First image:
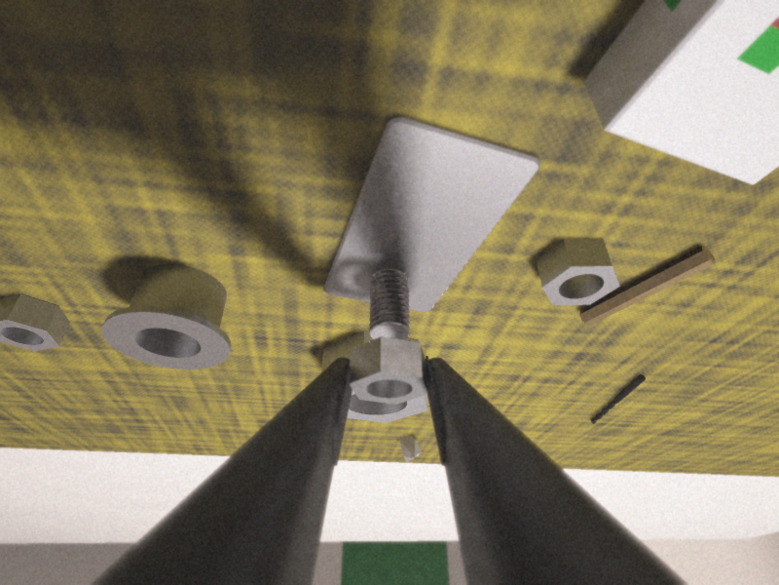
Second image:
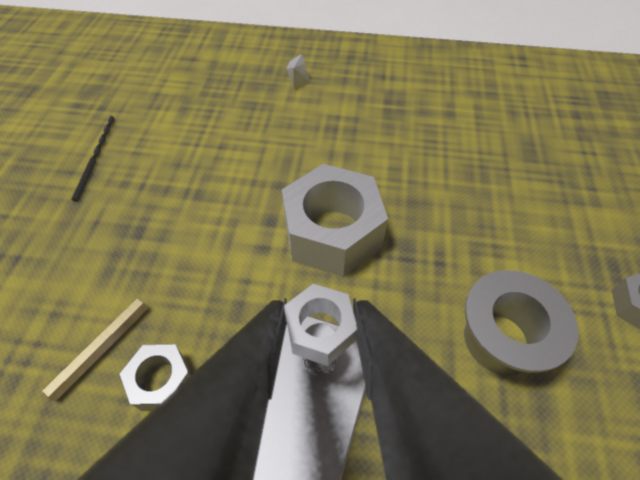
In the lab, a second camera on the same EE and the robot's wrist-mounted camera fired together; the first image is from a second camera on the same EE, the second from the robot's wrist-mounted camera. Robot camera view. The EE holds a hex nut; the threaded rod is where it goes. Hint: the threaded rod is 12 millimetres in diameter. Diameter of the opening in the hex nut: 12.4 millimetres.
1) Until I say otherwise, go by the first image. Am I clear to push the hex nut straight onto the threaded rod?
Yes. It's lined up and straight, so slide it straight on.
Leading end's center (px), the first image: (389, 354)
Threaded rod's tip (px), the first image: (389, 334)
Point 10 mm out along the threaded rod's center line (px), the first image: (389, 366)
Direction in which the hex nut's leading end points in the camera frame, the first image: [0.00, -0.82, 0.57]
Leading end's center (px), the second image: (320, 331)
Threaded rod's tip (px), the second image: (319, 339)
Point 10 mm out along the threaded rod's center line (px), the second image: (319, 326)
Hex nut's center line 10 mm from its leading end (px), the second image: (320, 317)
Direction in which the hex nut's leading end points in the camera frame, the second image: [0.00, 0.57, 0.82]
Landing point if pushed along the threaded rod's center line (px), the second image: (320, 338)
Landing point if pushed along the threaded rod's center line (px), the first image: (389, 334)
